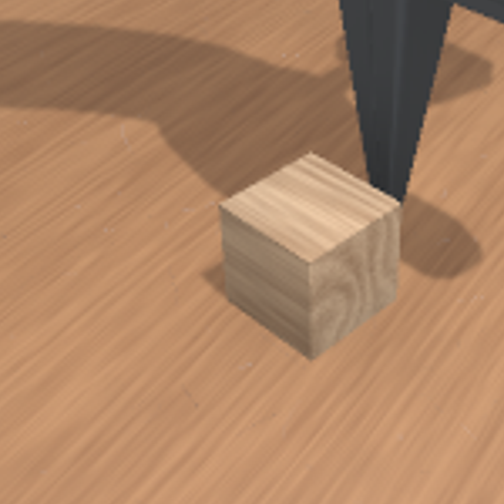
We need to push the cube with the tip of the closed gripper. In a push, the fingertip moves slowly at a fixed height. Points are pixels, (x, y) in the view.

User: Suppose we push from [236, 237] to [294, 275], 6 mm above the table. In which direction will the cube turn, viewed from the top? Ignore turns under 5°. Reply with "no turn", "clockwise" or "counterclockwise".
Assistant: no turn
